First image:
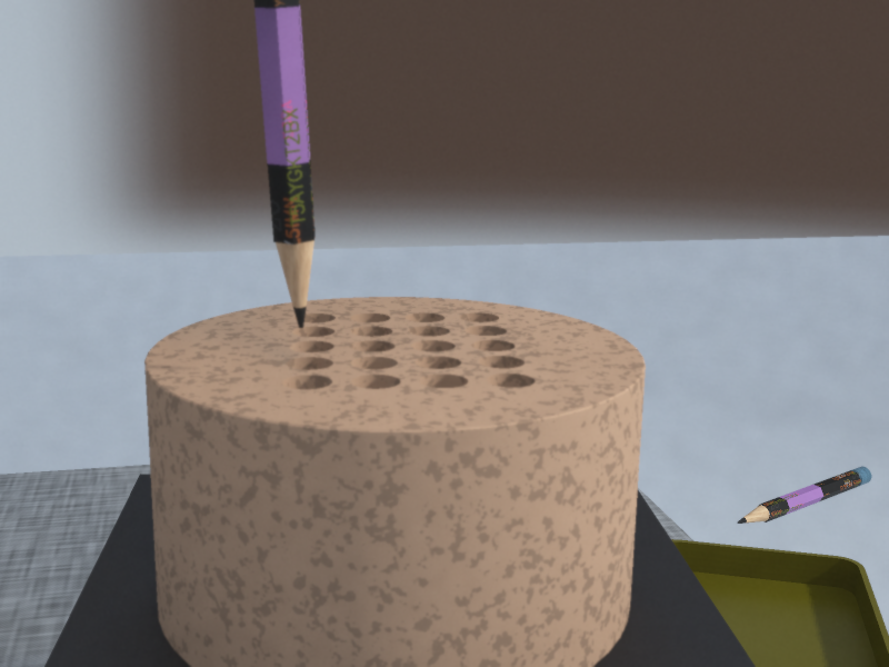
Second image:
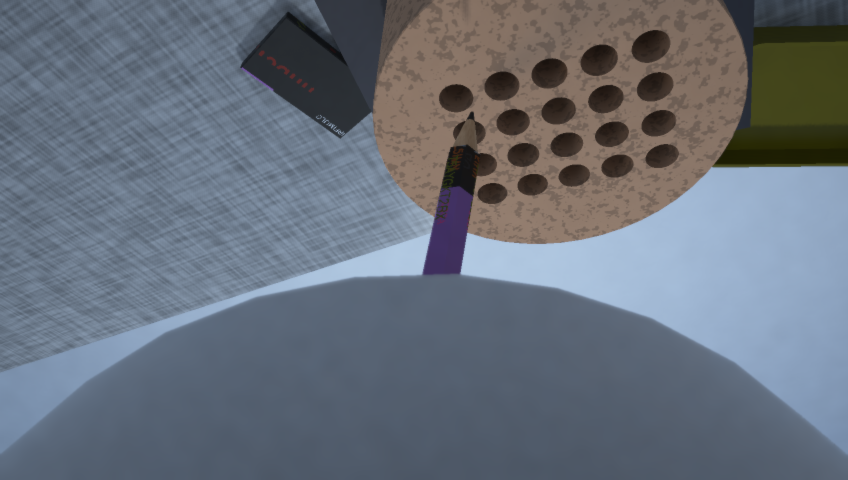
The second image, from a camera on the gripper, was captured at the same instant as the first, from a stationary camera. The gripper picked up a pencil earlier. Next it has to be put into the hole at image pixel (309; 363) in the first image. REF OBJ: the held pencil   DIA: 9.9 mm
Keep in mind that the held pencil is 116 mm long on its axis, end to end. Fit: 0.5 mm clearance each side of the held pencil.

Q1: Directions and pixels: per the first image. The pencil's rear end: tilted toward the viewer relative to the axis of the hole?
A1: yes
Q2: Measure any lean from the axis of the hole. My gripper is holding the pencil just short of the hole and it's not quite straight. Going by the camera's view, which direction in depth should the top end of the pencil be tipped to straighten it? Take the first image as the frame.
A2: Away from the camera
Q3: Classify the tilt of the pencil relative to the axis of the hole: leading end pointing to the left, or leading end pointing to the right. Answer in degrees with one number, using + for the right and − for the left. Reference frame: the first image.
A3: 3
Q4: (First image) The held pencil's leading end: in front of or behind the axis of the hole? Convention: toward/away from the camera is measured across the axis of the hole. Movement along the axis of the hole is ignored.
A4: in front
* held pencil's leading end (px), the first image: [301, 327]
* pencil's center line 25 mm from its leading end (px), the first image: [293, 217]
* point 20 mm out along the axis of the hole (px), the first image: [308, 278]
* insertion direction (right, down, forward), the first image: [-0.02, 0.97, 0.25]
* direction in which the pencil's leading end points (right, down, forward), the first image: [0.02, 0.93, 0.37]
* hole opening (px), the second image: [501, 86]
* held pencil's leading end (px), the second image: [472, 112]
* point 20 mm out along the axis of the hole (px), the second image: [504, 127]
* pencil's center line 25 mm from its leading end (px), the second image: [461, 168]
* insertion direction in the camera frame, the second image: [0.03, -0.76, 0.65]
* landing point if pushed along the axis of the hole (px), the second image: [471, 90]
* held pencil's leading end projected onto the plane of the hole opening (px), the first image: [302, 374]
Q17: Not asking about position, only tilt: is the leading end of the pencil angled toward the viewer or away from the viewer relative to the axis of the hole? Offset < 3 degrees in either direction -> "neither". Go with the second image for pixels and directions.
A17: neither
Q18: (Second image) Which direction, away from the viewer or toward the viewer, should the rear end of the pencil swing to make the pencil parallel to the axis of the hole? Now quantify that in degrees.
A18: 1 degree away
